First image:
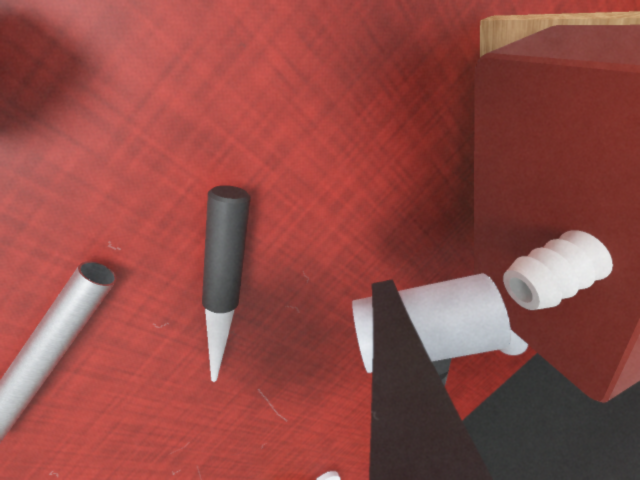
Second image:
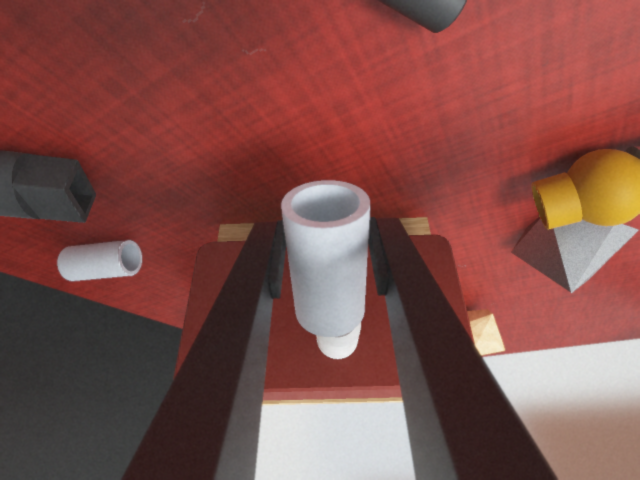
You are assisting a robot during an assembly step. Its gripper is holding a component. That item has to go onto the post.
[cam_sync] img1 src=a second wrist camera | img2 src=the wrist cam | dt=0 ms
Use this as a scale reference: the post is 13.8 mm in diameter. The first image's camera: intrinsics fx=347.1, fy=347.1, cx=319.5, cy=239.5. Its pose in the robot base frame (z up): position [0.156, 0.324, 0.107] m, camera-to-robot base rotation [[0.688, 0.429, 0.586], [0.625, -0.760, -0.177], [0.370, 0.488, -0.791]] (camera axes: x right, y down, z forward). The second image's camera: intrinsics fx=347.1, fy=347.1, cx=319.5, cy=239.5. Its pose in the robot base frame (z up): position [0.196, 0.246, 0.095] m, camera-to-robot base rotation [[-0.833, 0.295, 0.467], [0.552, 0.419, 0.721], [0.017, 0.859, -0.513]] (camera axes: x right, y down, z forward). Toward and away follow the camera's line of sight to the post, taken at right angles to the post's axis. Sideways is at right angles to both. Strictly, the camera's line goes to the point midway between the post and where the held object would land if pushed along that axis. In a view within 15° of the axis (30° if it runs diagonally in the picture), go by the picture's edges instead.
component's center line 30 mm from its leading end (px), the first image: (374, 332)
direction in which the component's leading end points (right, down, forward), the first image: [0.96, -0.23, -0.14]
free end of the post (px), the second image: (337, 318)
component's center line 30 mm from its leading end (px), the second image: (326, 216)
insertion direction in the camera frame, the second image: [0.04, 0.51, 0.86]
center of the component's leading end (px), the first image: (494, 309)
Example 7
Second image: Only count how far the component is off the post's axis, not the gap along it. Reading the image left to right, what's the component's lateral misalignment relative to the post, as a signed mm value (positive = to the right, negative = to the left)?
-2.2 mm
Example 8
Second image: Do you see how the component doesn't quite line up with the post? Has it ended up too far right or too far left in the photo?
It's ended up too far left.
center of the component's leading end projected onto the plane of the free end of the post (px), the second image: (330, 318)
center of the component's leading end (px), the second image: (329, 308)
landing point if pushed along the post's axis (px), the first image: (519, 295)
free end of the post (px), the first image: (520, 290)
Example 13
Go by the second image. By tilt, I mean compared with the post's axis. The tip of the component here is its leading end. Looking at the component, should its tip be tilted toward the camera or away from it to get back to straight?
away
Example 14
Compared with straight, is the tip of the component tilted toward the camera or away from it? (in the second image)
The tip is tilted 21° toward the camera.
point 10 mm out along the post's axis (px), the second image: (338, 306)
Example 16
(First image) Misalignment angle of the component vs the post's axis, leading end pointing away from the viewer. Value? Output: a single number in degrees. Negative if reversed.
-11
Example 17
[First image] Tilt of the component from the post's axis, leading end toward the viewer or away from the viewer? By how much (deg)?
toward, 11°
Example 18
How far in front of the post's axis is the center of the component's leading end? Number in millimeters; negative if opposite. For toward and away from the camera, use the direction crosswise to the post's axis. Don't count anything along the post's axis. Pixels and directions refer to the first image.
-1.9
